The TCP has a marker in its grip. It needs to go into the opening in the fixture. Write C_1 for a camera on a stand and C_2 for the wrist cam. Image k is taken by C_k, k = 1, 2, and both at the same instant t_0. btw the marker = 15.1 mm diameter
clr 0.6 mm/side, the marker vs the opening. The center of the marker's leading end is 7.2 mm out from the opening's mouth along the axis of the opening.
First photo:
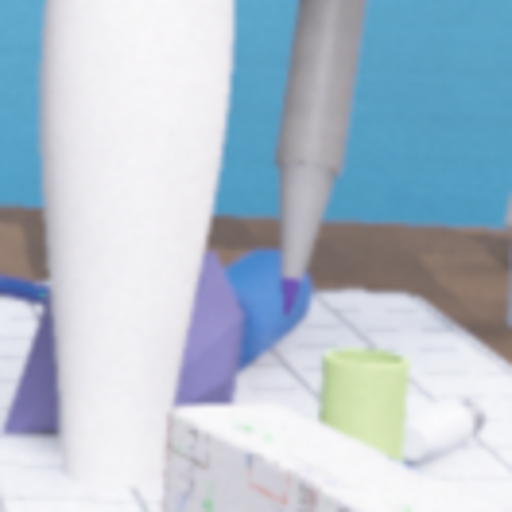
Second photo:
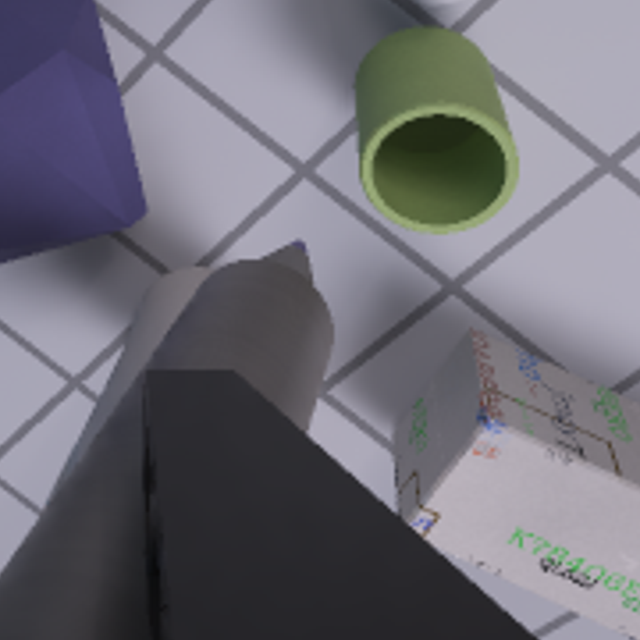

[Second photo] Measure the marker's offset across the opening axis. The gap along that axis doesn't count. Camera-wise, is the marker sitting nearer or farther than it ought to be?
farther

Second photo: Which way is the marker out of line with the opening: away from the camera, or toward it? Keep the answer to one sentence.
It is out of line away from the camera.

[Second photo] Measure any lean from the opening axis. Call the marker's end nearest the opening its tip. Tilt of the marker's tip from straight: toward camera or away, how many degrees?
Away, 15.8°

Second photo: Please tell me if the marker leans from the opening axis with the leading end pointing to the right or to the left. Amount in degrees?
5.0° right

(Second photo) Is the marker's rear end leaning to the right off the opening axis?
No
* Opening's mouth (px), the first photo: (367, 356)
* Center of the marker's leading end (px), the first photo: (286, 315)
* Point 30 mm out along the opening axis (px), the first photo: (377, 221)
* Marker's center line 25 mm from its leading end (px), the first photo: (302, 204)
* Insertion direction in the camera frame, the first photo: [-0.05, 0.98, 0.21]
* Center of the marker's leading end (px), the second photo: (299, 245)
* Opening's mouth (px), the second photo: (438, 171)
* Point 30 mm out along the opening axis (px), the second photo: (461, 300)
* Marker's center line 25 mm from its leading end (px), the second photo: (271, 304)
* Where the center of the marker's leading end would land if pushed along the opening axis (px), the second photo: (300, 217)
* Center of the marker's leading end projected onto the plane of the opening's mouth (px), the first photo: (284, 347)

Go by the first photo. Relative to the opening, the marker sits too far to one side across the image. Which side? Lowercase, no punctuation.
left

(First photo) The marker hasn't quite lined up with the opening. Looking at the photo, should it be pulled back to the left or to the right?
It should be pulled back to the right.
